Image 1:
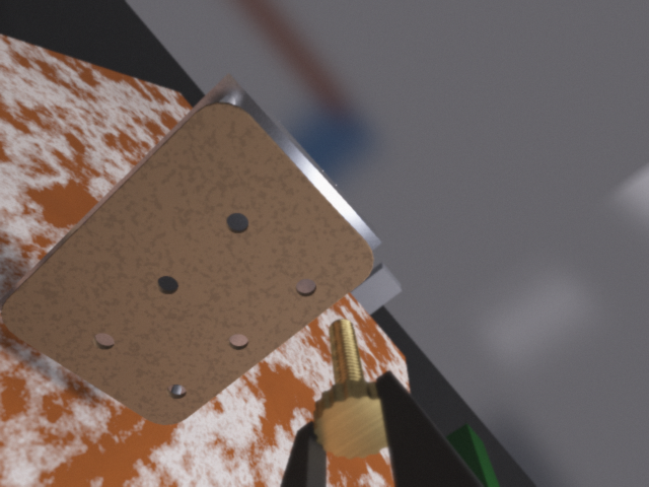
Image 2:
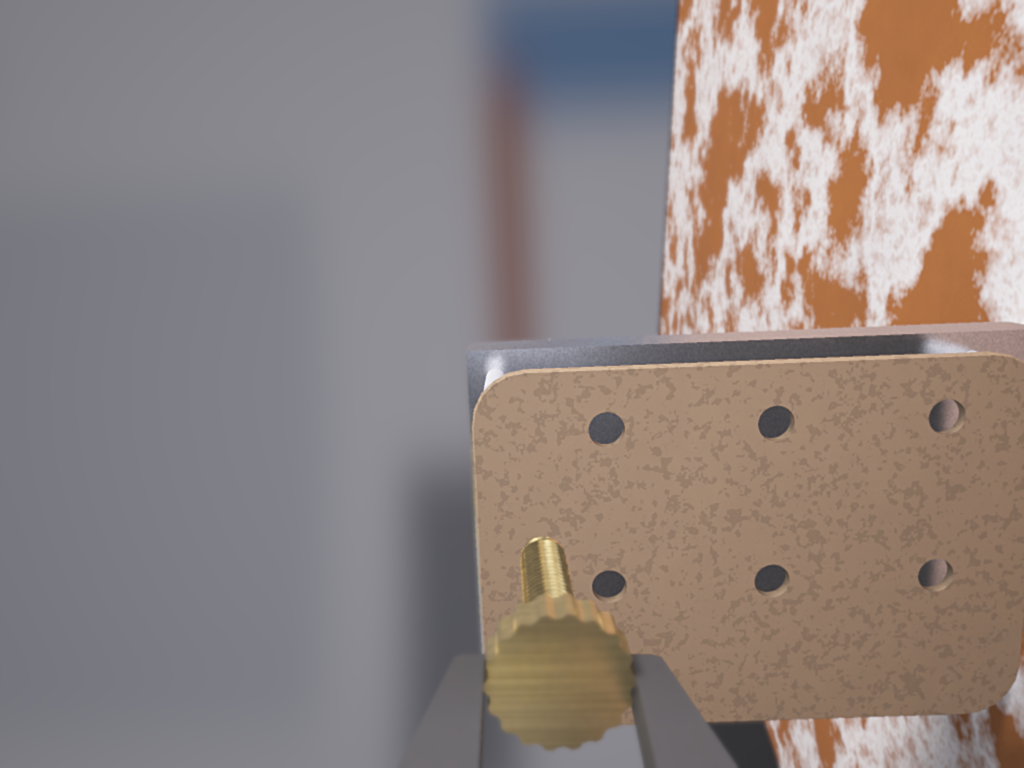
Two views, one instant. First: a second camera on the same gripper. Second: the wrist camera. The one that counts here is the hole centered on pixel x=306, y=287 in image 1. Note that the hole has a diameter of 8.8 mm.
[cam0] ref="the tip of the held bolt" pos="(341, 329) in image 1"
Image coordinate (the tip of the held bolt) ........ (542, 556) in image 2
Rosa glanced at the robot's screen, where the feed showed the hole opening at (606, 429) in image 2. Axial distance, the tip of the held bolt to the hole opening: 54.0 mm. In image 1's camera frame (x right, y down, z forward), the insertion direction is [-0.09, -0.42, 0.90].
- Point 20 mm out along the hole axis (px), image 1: (308, 314)
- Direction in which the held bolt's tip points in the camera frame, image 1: [-0.06, -0.42, 0.90]
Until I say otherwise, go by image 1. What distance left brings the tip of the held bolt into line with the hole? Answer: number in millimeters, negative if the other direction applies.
10.2
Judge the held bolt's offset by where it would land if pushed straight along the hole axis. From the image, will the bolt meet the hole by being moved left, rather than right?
Yes
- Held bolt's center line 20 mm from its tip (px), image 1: (348, 375)
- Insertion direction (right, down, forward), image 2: [0.01, -0.19, 0.98]
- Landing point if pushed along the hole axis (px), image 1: (325, 250)
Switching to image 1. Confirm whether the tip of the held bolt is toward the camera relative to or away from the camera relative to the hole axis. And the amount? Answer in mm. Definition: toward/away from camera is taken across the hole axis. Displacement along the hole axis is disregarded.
16.2 mm toward
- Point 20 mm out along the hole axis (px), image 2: (617, 453)
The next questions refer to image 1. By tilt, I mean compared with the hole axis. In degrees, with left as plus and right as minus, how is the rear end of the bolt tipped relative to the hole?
+2°
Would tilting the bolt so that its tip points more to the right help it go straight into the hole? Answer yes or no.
no
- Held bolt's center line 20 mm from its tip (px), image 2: (550, 615)
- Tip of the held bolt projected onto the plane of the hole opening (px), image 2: (535, 463)
